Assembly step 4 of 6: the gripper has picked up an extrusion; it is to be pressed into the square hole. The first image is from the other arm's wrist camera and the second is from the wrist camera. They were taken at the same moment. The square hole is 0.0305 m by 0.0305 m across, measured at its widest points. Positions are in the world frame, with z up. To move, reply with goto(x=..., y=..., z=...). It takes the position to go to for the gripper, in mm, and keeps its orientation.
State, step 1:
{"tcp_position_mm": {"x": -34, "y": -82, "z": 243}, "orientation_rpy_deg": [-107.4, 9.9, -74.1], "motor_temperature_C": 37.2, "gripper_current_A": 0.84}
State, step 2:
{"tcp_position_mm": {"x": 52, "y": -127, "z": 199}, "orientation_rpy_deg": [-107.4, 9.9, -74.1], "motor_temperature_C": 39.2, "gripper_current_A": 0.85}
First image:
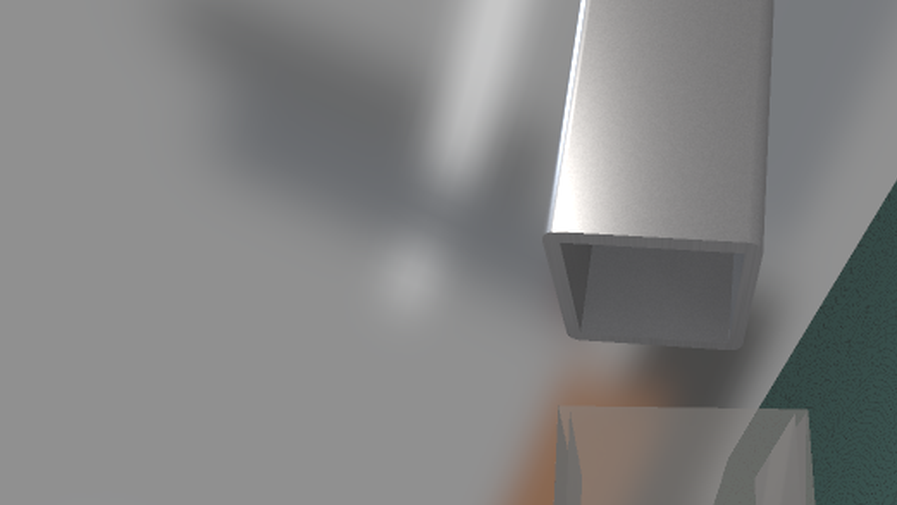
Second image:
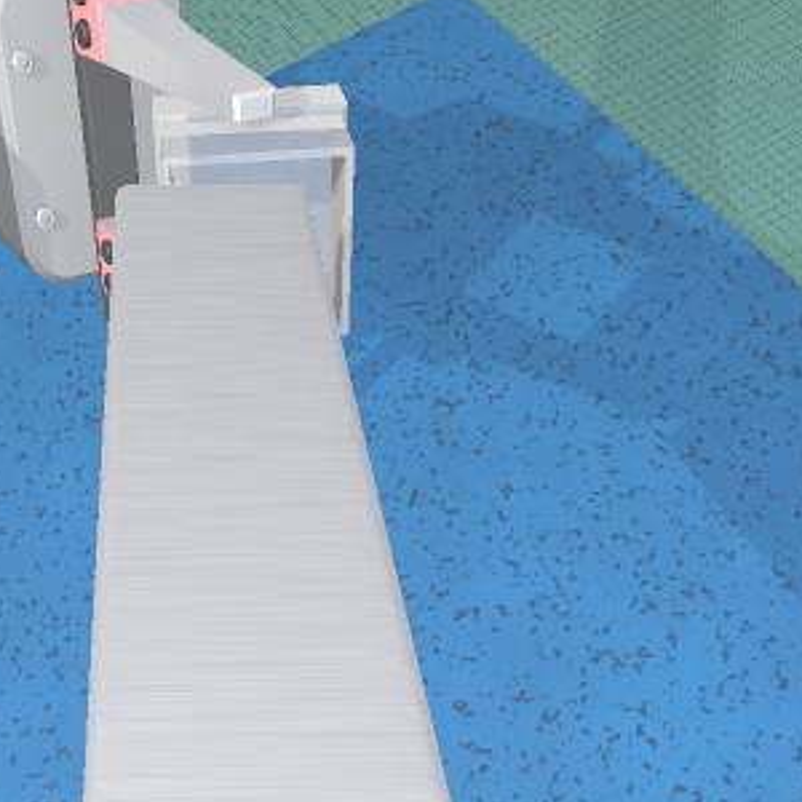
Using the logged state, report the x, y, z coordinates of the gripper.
{"x": 52, "y": -127, "z": 199}
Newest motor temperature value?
39.2 C
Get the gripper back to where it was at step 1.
goto(x=-34, y=-82, z=243)
